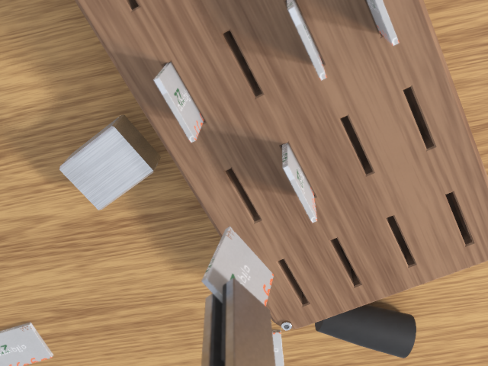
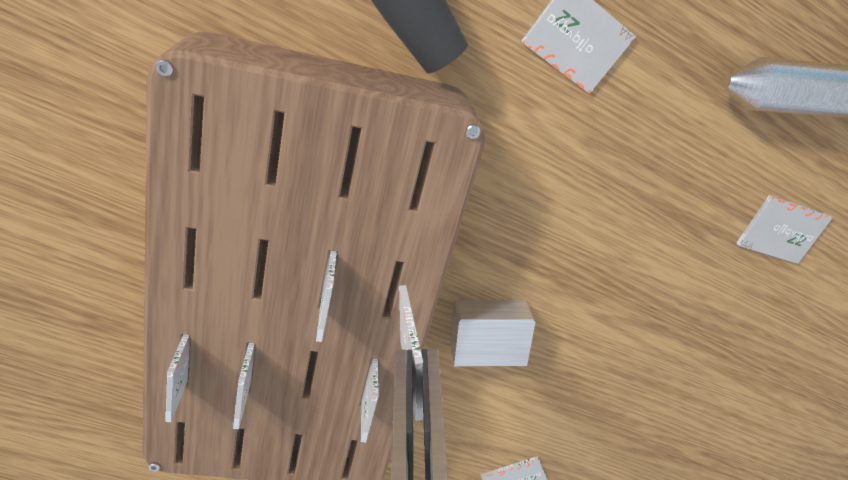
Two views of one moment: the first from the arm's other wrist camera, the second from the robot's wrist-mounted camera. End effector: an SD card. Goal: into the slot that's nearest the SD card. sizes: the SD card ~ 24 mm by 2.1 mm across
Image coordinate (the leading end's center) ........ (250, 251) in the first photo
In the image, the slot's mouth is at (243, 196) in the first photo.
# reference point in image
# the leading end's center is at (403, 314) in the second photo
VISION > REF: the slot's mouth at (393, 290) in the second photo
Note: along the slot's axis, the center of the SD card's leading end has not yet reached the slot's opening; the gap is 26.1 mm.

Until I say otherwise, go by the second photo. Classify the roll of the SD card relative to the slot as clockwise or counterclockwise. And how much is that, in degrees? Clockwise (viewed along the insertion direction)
14 degrees counterclockwise
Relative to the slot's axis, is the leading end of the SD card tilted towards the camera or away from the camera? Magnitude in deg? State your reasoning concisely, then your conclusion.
If it were straight, the SD card would be seen about 37° from end-on
It's seen about 43° from end-on
Its tail end leans 43 - 37 = 6° away from the camera, so its leading end points towards the camera
Answer: 6 degrees towards
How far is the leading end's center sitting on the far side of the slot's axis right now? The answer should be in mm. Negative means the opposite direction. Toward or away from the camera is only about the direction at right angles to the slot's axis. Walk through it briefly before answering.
The second photo: leading end at (403, 314), slot at (393, 290)
The first photo: leading end at (250, 251), slot at (243, 196)
Let g be the gap along the axis, d the offset away from the second photo's camera, and s the offset to the right in the second photo
s ≈ 2.9 mm
In the second photo it looks 7.5 mm out along the axis: 0.57 g + 0.82 d - 0.01 s = 7.5
In the first photo it looks 19.1 mm out along the axis: 0.46 g - 0.58 d + 0.68 s = 19.1
Solving: g = 26.0 mm, d = -8.9 mm
Answer: -8.9
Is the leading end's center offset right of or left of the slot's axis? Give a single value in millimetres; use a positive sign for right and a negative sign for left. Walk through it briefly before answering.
Leading end at (403, 314), slot at (393, 290)
Gap along the axis ≈ 26.1 mm
Pushed straight in, it lands at (399, 269)
Its miss has a component of 8.0 px right
Scale that way ≈ 2.78 px/mm
Offset = 8.0 / 2.78 = 2.9 mm
Answer: 2.9
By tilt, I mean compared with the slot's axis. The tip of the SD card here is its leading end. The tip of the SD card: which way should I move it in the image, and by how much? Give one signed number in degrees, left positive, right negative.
-5°
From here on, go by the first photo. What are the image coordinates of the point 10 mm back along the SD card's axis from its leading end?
(244, 267)
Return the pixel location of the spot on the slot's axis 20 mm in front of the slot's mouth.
(239, 221)
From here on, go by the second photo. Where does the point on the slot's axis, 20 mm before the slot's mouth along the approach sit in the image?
(394, 325)
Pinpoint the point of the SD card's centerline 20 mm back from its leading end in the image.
(412, 360)
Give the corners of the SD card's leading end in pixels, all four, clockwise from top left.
(399, 285), (405, 284), (406, 340), (400, 341)
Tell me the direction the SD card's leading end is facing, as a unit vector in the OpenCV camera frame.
[-0.17, -0.58, 0.80]
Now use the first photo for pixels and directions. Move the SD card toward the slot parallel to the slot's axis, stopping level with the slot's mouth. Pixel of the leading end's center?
(253, 215)
